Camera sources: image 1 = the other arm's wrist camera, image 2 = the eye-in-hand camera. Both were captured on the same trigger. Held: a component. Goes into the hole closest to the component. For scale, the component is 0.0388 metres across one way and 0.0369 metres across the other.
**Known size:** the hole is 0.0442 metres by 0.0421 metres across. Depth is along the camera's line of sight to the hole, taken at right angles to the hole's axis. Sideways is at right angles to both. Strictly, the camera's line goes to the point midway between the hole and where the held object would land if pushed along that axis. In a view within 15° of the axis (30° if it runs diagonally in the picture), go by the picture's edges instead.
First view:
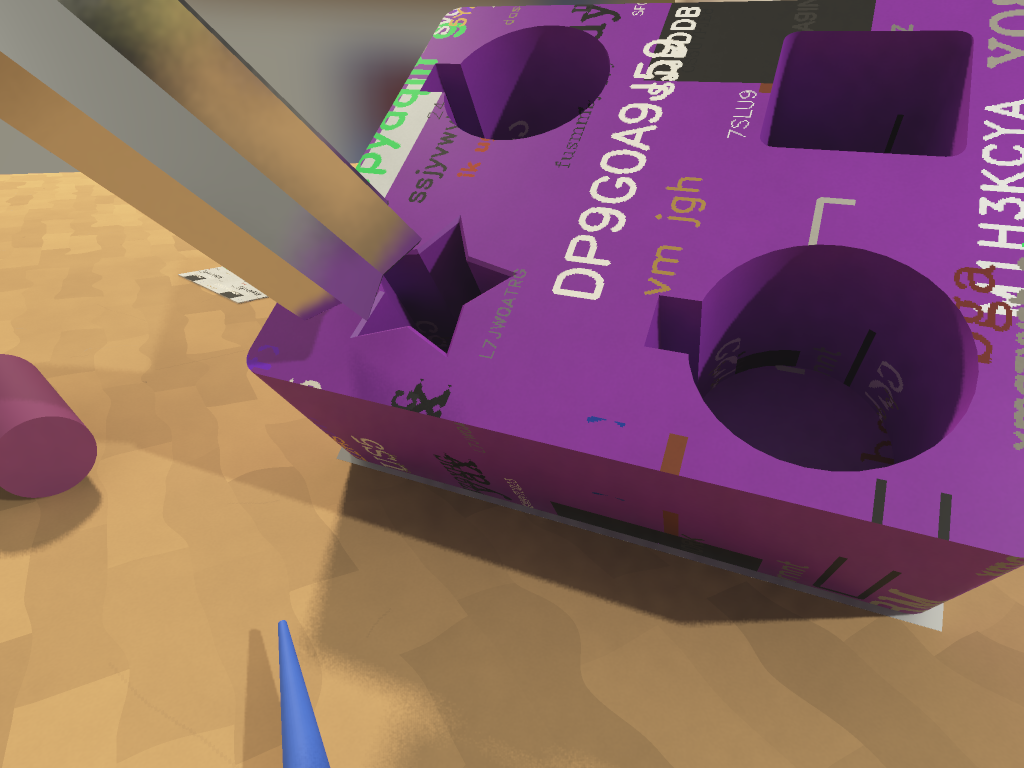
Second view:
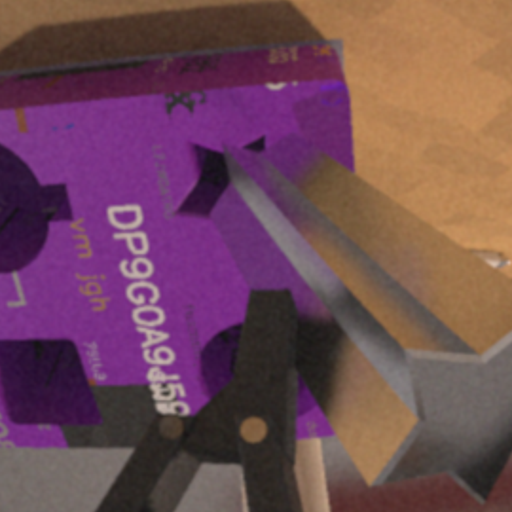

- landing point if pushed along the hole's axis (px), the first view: (381, 295)
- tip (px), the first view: (361, 266)
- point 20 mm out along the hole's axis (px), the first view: (398, 235)
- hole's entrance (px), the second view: (232, 189)
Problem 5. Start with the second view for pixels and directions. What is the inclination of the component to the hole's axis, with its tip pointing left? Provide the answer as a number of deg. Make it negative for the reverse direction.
14
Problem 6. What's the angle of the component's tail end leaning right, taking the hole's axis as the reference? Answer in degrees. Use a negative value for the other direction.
14
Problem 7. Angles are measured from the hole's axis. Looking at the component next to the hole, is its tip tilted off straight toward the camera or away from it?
Its tip is tilted off away from the camera.
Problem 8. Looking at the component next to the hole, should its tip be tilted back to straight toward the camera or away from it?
Its tip should be tilted back toward the camera.
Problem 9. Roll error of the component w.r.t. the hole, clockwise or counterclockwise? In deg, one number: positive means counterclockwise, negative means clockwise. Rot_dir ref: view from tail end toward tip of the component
0
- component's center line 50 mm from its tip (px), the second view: (307, 234)
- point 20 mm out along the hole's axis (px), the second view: (227, 213)
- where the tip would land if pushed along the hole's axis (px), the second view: (264, 171)
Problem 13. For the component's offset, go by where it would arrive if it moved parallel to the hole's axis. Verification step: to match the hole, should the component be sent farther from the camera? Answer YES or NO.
YES
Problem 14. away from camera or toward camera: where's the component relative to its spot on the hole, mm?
toward camera, 8.7 mm
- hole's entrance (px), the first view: (427, 284)
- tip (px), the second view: (263, 185)
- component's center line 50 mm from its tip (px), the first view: (186, 122)
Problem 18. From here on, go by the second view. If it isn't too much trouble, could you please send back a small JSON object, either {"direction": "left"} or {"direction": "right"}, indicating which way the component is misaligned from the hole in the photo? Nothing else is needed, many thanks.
{"direction": "right"}
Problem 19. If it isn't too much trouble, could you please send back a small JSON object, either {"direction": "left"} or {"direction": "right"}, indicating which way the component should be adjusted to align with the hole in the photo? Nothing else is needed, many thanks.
{"direction": "left"}
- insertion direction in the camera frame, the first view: [0.23, 0.47, 0.86]
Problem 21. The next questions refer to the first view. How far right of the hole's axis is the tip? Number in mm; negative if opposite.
-12.2
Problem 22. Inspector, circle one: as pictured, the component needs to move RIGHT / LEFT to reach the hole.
Right
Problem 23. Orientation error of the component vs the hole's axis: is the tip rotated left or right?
right
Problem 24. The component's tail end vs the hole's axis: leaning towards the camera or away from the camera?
away
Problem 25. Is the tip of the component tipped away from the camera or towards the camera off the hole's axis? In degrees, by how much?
towards, 9 degrees
